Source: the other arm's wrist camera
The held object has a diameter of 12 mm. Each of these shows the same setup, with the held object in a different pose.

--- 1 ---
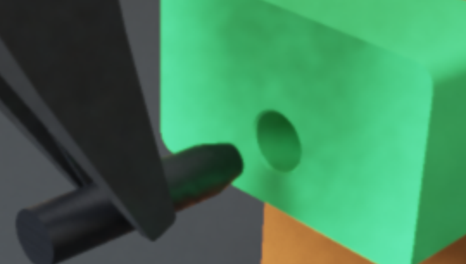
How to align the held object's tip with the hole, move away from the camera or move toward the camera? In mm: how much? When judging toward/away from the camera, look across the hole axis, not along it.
0 mm
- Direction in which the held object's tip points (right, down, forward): [0.60, -0.28, 0.75]

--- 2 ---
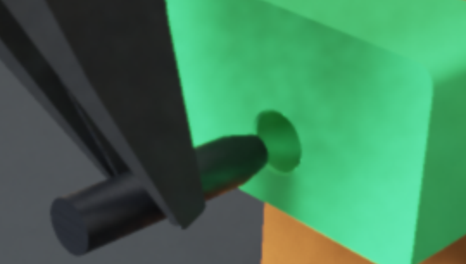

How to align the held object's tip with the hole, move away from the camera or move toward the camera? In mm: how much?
0 mm
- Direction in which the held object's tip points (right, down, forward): [0.60, -0.28, 0.75]

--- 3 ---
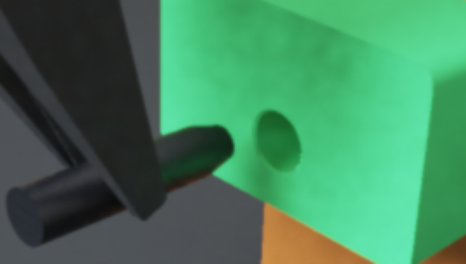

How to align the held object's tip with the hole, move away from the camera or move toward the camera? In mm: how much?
Toward, 2 mm
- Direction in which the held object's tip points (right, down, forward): [0.60, -0.28, 0.75]

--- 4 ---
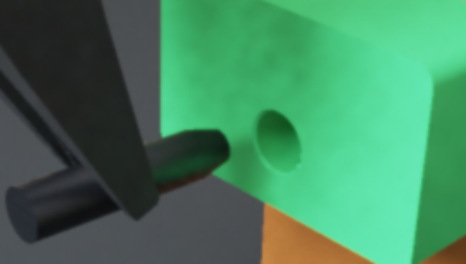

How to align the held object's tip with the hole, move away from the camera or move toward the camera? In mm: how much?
Toward, 9 mm
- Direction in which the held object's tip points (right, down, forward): [0.65, -0.27, 0.71]

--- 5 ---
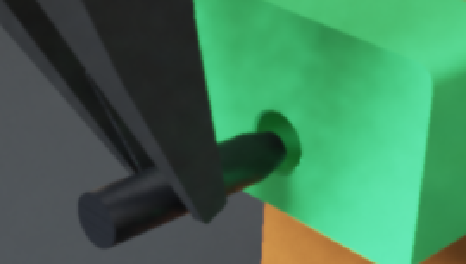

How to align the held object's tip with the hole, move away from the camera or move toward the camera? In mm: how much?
Toward, 1 mm
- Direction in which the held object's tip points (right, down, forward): [0.60, -0.28, 0.75]

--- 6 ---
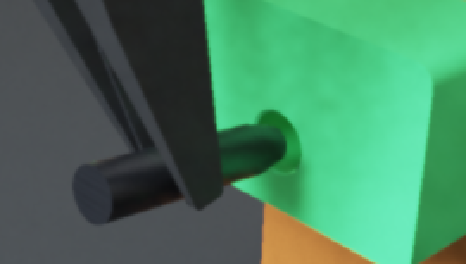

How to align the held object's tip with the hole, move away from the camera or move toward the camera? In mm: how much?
Away, 3 mm
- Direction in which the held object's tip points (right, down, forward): [0.58, -0.19, 0.80]
